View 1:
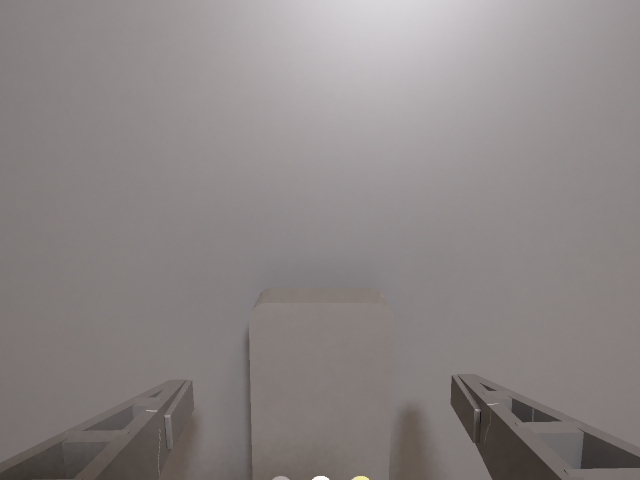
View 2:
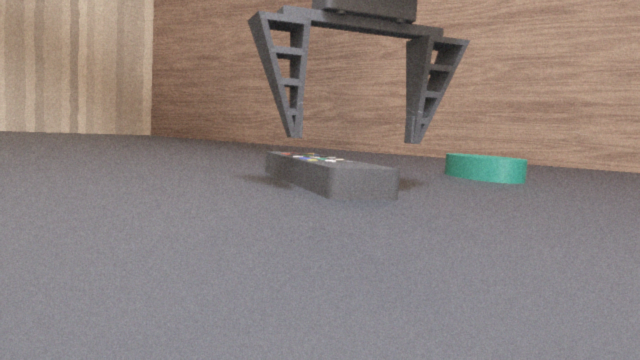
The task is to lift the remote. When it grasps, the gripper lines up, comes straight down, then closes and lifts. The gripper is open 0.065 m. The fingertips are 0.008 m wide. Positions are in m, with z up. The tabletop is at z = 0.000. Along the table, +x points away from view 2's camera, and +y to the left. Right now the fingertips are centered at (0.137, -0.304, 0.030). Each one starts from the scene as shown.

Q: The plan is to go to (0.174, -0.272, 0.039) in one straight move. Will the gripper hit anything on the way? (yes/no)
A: no

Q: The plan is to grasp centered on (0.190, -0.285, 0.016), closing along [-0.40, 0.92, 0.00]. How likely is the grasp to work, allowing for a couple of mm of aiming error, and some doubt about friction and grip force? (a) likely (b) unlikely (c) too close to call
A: c

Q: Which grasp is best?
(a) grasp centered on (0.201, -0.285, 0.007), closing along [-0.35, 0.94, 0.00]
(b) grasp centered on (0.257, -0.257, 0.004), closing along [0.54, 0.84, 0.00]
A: (a)

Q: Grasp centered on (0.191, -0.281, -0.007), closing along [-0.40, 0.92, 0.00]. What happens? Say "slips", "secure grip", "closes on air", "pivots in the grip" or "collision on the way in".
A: collision on the way in

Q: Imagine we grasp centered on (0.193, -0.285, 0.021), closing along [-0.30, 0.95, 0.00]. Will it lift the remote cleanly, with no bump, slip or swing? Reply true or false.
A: false

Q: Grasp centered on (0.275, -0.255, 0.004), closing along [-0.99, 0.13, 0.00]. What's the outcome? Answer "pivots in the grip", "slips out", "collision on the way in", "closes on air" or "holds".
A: collision on the way in

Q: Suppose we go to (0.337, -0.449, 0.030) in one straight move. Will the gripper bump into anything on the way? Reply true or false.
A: false

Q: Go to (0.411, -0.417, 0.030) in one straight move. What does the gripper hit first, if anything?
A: Nothing
